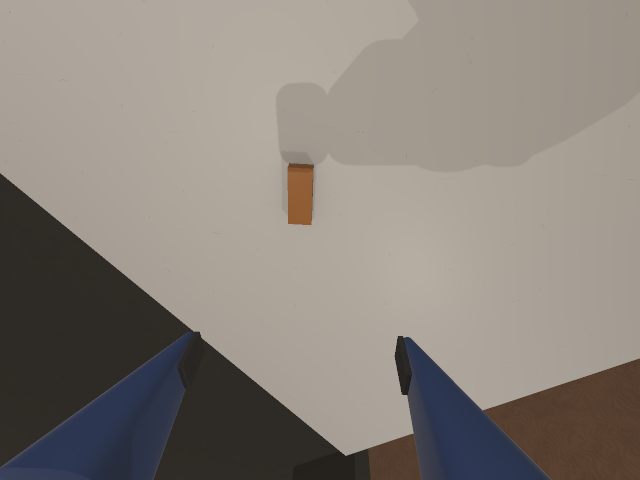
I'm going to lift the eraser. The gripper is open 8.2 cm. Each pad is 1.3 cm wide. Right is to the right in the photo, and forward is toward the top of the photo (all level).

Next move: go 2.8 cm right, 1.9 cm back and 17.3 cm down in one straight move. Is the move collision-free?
Yes
